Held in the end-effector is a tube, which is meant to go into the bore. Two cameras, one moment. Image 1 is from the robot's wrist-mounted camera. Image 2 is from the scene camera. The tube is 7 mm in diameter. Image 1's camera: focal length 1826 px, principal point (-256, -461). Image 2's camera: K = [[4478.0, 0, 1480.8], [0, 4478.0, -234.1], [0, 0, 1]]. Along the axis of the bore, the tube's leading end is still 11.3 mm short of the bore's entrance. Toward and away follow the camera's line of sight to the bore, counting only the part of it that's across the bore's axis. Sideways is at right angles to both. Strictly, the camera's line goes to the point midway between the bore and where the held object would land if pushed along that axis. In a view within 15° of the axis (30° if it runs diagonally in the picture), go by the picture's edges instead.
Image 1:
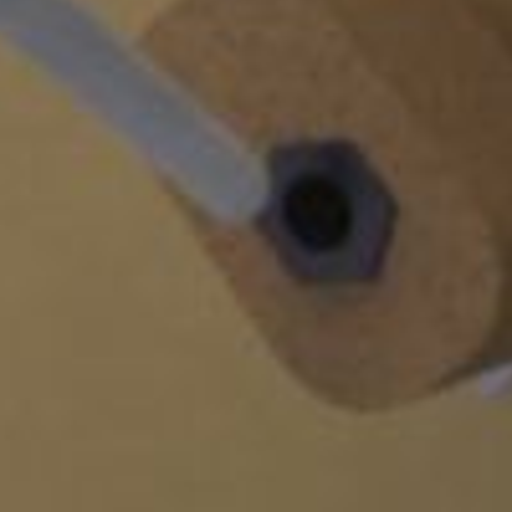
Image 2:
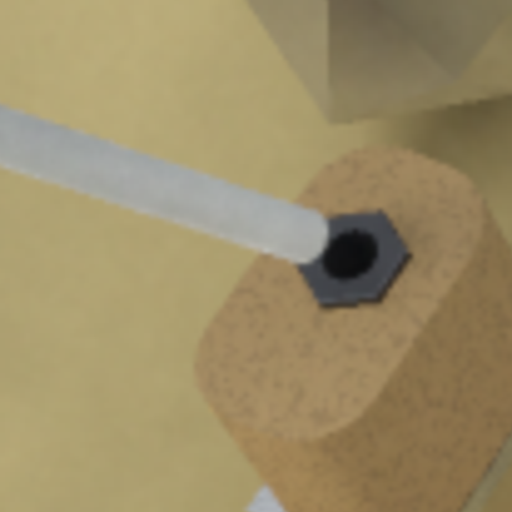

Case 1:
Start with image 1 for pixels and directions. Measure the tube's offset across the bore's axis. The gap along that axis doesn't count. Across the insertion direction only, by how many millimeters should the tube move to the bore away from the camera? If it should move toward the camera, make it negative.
-1.7 mm

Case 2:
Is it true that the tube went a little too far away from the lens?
Yes

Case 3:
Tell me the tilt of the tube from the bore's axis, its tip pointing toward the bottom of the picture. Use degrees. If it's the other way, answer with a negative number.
26

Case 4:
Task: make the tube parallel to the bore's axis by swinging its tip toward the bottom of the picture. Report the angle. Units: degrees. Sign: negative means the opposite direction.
-26

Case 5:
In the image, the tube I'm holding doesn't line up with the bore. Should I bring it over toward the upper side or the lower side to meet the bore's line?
lower

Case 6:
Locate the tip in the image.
(236, 187)

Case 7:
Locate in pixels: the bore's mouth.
(316, 213)

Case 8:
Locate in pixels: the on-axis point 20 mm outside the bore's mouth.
(216, 232)

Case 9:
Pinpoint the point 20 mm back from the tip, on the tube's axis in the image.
(131, 97)

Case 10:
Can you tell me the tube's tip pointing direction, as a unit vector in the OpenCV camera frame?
[0.62, 0.59, 0.52]

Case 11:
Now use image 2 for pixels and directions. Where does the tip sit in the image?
(307, 237)

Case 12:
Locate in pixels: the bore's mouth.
(350, 254)

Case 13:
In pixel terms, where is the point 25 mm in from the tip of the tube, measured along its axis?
(167, 191)

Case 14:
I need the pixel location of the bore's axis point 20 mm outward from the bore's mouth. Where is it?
(303, 179)

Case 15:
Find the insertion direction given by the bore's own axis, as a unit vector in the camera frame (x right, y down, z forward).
[0.10, 0.58, 0.81]

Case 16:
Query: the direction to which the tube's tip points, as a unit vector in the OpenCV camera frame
[0.49, 0.32, 0.81]

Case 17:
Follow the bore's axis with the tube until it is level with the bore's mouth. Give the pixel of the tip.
(333, 279)

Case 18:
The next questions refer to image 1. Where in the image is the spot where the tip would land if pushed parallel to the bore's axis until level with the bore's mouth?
(291, 178)
